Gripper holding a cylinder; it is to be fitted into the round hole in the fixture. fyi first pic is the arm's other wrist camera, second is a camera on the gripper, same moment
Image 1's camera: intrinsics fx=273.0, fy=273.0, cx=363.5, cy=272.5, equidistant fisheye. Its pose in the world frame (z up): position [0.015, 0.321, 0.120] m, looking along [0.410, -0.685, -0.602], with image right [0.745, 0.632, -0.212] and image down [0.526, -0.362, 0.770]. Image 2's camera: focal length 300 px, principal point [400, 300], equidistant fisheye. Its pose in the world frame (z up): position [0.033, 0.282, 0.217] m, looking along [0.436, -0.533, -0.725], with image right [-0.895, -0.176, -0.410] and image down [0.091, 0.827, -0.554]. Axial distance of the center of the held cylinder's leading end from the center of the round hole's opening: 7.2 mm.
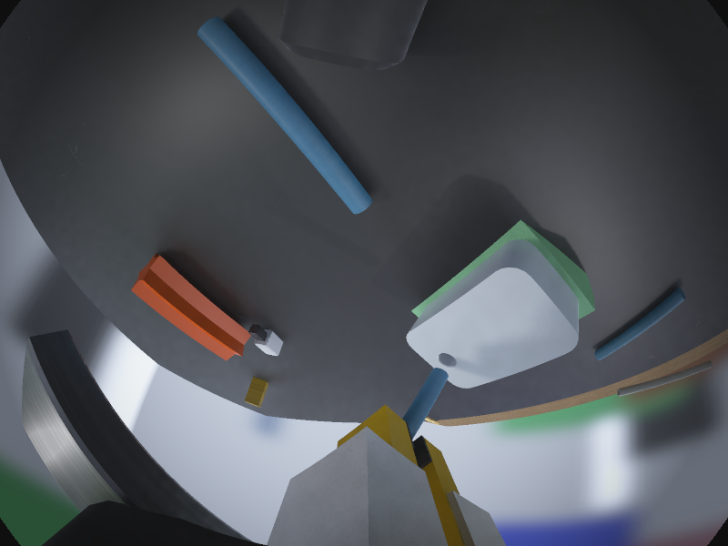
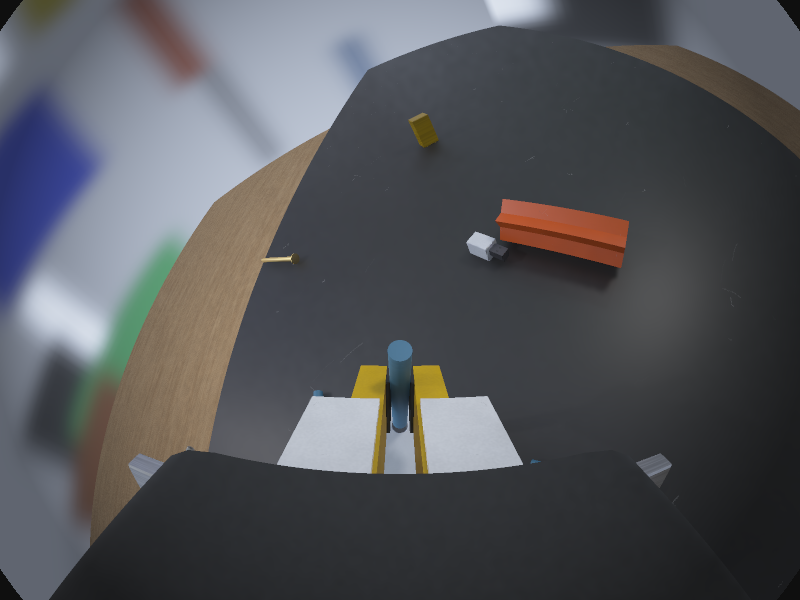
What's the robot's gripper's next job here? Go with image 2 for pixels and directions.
It's lined up and straight, so guide it straight in.
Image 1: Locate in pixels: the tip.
[440, 373]
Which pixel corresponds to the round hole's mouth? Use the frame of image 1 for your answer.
[446, 360]
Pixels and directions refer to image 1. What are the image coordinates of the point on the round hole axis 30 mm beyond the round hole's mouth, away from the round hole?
[412, 420]
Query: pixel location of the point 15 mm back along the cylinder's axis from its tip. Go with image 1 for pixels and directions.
[423, 403]
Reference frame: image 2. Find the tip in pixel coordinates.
[399, 421]
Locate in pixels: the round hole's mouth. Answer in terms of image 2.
[399, 425]
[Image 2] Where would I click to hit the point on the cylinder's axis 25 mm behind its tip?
[399, 404]
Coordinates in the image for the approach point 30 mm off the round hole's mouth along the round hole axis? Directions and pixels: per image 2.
[399, 405]
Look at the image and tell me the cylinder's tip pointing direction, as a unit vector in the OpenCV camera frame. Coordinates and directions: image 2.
[0.00, 0.65, 0.76]
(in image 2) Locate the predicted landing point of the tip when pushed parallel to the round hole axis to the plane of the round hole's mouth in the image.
[399, 425]
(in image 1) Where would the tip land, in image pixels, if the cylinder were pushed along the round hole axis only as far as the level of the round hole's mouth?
[447, 360]
